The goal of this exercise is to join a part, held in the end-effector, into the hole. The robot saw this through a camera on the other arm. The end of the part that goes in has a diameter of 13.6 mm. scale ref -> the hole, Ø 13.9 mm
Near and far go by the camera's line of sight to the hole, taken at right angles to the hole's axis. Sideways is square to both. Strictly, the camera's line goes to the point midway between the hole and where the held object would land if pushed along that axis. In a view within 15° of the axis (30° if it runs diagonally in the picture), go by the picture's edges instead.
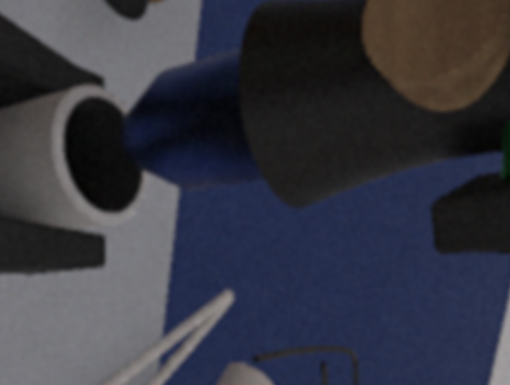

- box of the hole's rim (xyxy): [65, 99, 141, 210]
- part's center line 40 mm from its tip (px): x=491, y=64
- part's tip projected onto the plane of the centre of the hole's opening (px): x=95, y=149
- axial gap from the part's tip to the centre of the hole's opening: 7.7 mm

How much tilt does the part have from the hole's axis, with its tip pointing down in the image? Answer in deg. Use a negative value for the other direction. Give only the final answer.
0

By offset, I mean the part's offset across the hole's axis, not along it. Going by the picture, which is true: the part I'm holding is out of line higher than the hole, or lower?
higher

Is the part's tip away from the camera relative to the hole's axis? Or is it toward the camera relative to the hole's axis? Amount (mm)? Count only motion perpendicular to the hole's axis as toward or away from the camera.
toward, 1.7 mm

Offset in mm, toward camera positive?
1.7 mm
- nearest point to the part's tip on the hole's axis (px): x=152, y=146
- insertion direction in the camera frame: [-0.84, 0.00, 0.55]
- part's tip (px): x=142, y=139
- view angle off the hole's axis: 48°
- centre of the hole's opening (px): x=105, y=155
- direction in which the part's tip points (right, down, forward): [-0.84, 0.00, 0.55]
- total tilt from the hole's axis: 0°
